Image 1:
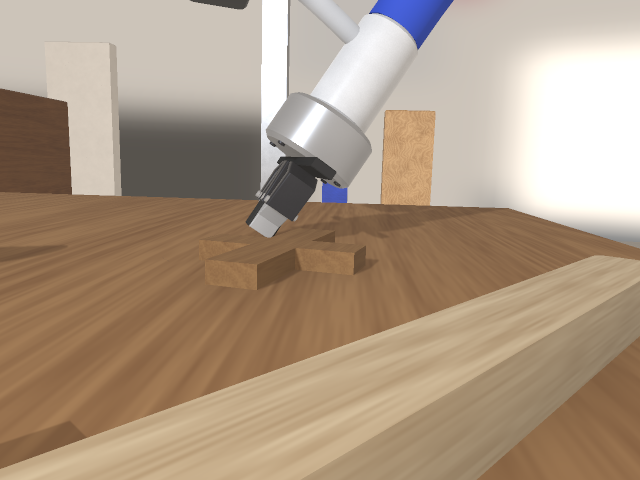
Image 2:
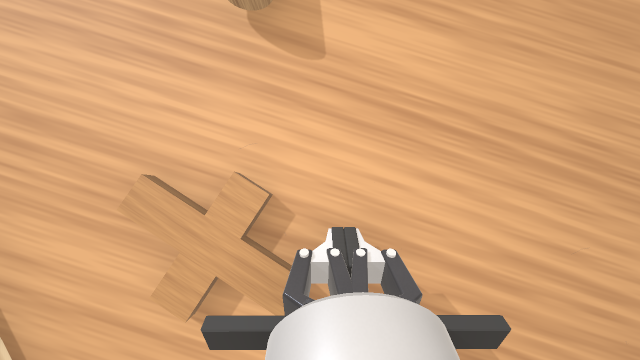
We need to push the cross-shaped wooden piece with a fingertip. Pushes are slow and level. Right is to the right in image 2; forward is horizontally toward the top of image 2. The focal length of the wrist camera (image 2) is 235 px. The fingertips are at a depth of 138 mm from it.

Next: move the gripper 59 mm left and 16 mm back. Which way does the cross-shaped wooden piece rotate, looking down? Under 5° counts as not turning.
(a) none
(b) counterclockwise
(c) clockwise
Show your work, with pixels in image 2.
The push goes from (342, 238) to (241, 266).
In image 2, it goes mostly left.
The center of mass is at (214, 243).
The push's line passes below the center of mass.
Pushing left, below the center of mass, turns it clockwise.
Answer: c
